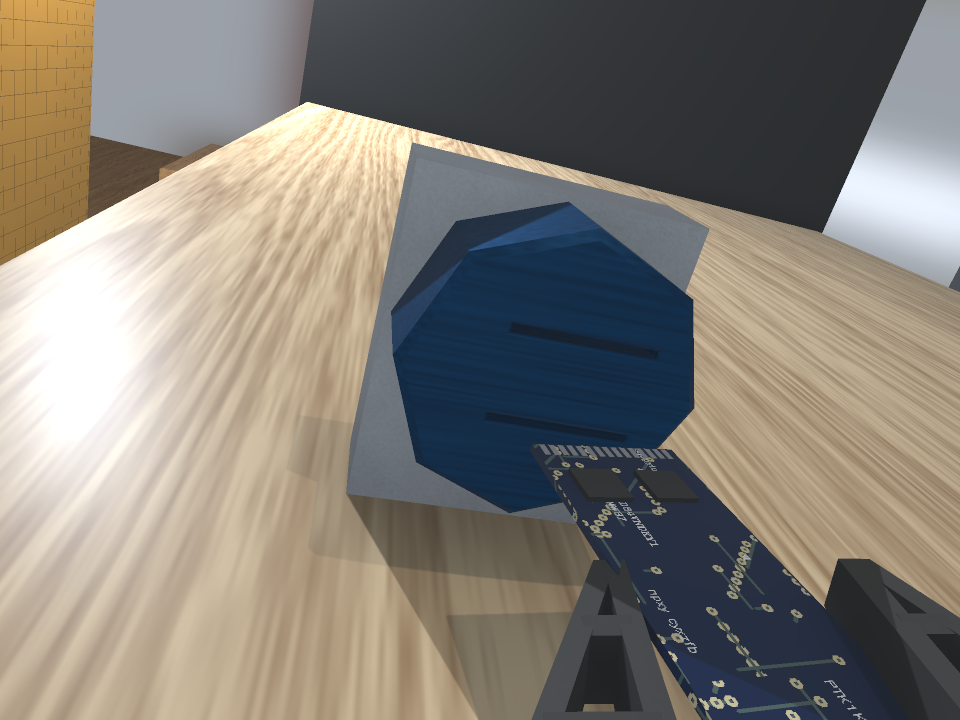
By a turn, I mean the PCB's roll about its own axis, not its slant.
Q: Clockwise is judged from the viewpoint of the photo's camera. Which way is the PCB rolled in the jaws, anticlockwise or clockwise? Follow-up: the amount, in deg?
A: clockwise, 13.4°
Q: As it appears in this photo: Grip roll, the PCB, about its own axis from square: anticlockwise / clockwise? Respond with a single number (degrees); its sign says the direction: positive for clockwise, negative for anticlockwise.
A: 13.4
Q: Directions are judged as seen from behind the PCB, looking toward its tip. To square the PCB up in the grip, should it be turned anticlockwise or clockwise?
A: anticlockwise
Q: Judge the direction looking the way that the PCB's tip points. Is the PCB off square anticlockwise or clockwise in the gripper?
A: clockwise
